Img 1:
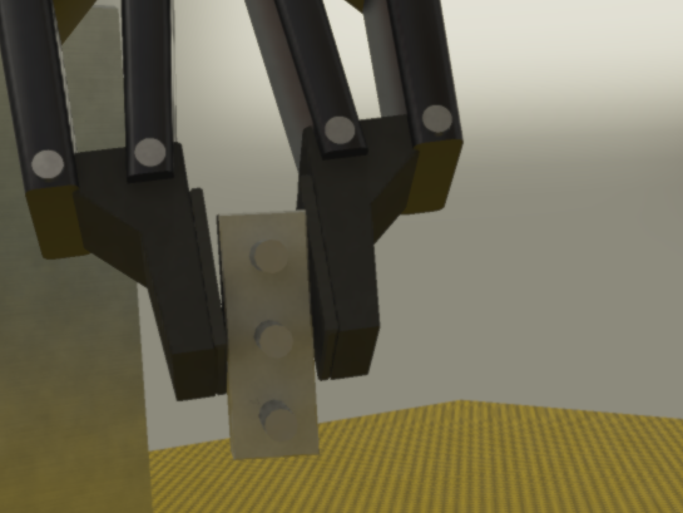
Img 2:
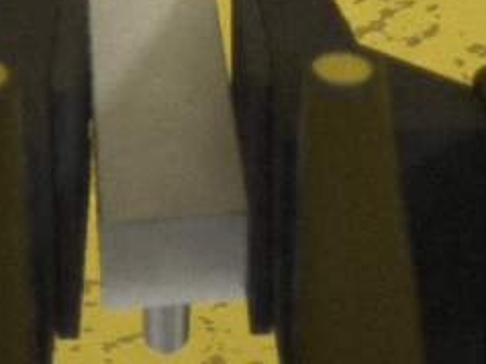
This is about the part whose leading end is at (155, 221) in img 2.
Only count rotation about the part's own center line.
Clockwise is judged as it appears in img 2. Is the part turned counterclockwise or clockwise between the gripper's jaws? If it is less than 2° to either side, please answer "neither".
counterclockwise
